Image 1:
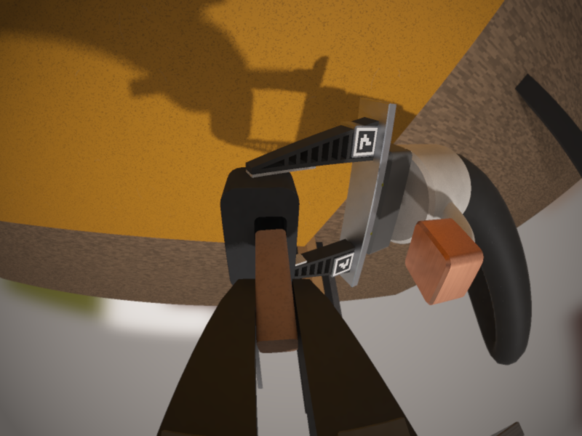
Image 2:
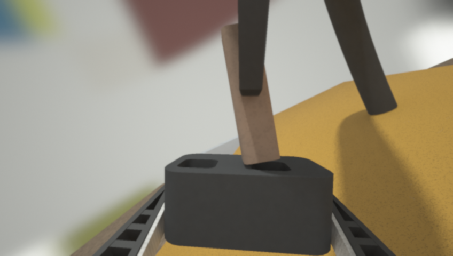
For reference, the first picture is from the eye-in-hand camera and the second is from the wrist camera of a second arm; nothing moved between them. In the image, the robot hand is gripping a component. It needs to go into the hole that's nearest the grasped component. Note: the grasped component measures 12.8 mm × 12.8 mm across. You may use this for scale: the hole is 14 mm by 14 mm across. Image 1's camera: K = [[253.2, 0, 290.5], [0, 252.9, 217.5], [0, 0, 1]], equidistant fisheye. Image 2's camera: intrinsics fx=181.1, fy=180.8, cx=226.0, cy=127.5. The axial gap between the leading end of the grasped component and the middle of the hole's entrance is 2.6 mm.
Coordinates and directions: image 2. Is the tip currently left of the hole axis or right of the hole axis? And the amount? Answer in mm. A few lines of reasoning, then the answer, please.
Tip at (259, 158), hole at (268, 165)
Gap along the axis ≈ 2.6 mm
Pushed straight in, it lands at (259, 165)
Its miss has a component of 9.1 px left
Scale that way ≈ 2.74 px/mm
Offset = 9.1 / 2.74 = 3.3 mm
=> 3.3 mm left

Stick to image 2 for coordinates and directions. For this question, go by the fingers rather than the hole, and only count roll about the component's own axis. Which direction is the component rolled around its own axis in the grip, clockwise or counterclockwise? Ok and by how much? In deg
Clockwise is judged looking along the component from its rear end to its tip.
6° counterclockwise

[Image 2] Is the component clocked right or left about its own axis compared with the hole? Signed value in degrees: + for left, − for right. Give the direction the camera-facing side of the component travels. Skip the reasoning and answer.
-4

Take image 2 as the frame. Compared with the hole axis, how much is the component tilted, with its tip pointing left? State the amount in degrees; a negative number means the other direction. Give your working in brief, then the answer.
Tip at (259, 158)
20 mm back along its center line: (250, 105)
If it were straight, that would be at (261, 104)
The difference has a component of 10.2 px left
At about 2.74 px/mm, that's 10.2 / 2.74 = 3.7 mm
Its rear end leans asin(3.7 / 20) = 11° that way, so its tip points right
=> -11
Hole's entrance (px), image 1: (270, 230)
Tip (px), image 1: (271, 240)
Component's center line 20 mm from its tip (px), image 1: (273, 278)
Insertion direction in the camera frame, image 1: [-0.11, -0.51, 0.85]
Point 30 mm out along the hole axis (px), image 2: (270, 84)
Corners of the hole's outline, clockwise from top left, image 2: (249, 160), (283, 161), (293, 171), (250, 169)
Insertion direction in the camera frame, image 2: [-0.02, 1.00, 0.04]
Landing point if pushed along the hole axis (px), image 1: (270, 236)
